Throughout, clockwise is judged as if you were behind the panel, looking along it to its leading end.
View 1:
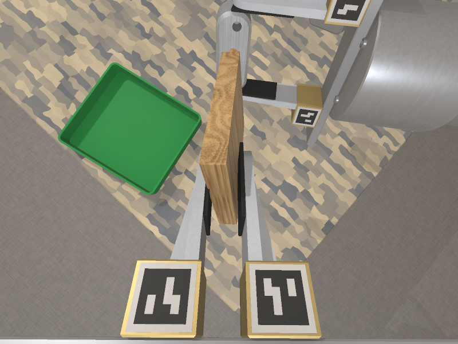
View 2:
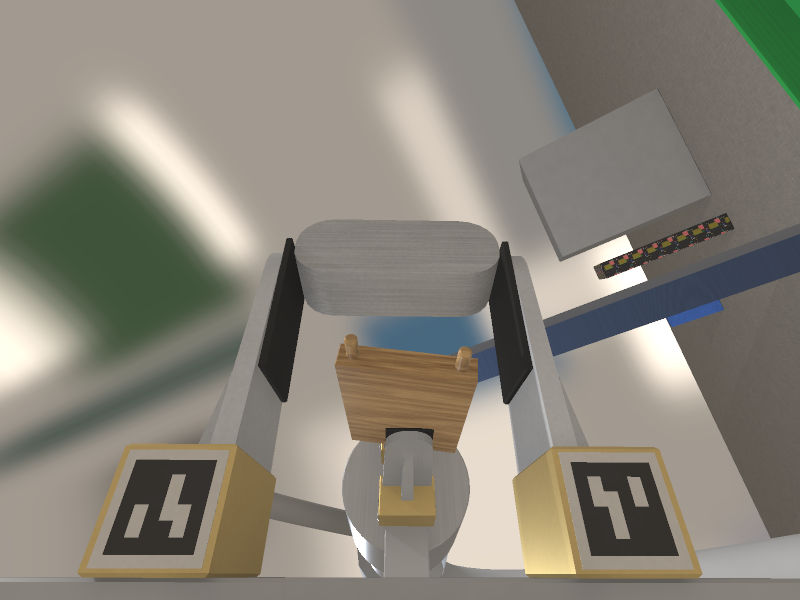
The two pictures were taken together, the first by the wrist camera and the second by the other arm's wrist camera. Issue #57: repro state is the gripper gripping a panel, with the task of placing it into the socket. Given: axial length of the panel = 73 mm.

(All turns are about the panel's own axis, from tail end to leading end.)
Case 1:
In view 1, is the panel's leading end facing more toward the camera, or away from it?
Away

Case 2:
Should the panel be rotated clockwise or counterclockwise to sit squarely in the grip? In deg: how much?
7° clockwise
